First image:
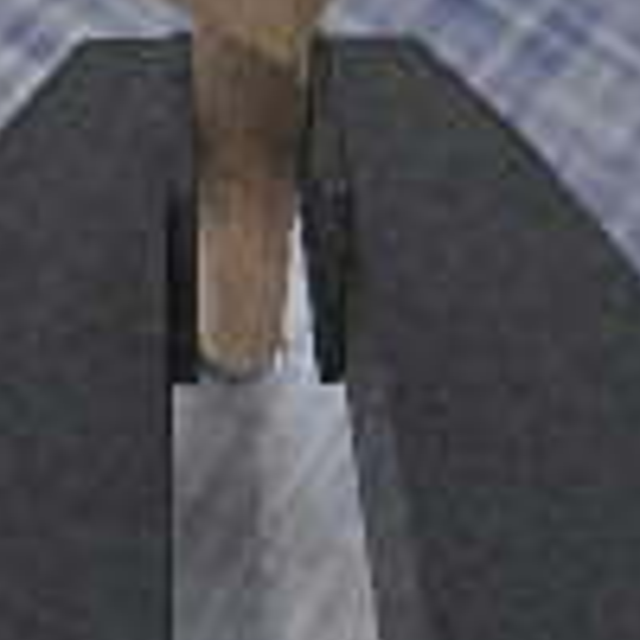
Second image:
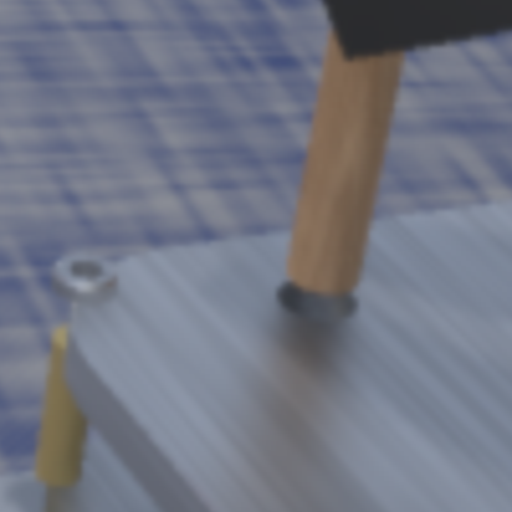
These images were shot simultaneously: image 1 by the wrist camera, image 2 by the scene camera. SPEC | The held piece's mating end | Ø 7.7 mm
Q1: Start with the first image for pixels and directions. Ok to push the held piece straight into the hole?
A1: Yes. It's lined up and straight, so guide it straight in.
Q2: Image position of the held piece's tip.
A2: [240, 330]
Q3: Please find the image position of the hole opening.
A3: [240, 342]
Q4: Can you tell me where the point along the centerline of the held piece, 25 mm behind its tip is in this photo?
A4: [245, 208]
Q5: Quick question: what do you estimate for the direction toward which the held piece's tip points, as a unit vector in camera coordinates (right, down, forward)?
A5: [0.01, 0.47, 0.88]
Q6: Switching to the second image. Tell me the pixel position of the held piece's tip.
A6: [322, 274]
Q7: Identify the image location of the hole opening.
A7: [317, 299]
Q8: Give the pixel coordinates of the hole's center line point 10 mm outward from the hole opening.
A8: [333, 215]
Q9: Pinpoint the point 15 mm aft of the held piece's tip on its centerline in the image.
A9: [347, 145]
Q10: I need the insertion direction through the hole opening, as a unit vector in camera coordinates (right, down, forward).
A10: [-0.11, 0.85, 0.51]
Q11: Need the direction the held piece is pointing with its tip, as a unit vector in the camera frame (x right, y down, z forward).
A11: [-0.11, 0.85, 0.51]
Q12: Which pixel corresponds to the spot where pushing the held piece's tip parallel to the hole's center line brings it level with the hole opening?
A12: [317, 299]
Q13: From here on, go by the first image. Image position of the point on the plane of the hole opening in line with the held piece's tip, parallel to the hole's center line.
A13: [240, 343]
